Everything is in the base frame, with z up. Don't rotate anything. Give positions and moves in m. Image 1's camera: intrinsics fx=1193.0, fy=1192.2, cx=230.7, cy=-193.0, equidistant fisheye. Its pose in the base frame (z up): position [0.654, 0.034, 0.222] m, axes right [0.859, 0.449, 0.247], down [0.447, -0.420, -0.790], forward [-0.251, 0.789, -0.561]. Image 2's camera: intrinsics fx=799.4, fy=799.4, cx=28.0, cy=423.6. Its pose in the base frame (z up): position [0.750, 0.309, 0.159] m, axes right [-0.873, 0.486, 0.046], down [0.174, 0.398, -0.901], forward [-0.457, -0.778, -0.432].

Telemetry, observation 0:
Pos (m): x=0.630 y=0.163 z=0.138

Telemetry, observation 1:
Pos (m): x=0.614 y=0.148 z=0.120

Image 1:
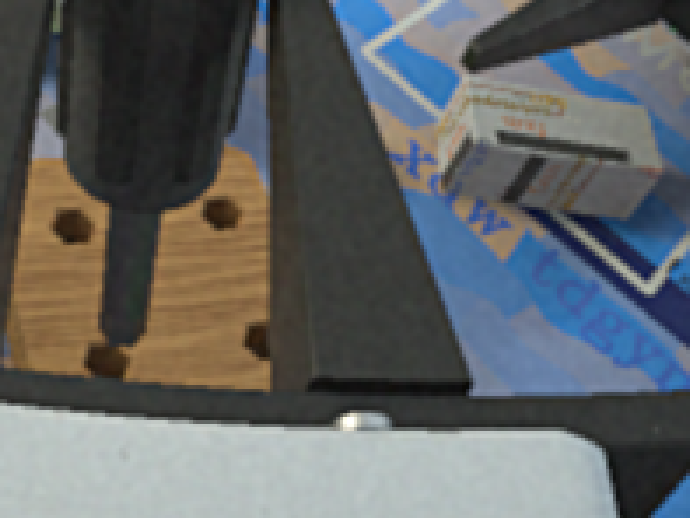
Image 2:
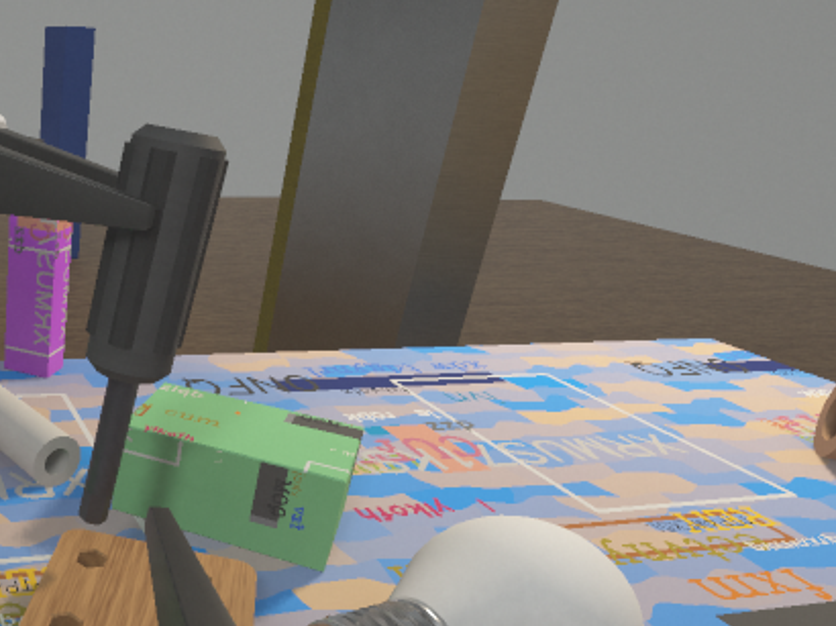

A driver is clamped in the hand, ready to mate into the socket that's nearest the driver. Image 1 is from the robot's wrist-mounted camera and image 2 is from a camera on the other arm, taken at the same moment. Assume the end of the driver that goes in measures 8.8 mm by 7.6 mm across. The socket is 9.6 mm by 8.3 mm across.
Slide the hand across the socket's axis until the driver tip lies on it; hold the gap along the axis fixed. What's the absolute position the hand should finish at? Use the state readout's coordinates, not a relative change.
x=0.613 y=0.149 z=0.120
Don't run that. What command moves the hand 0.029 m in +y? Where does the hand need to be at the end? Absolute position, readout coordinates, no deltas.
x=0.614 y=0.177 z=0.120
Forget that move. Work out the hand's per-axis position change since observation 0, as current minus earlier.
x=-0.016 y=-0.015 z=-0.018
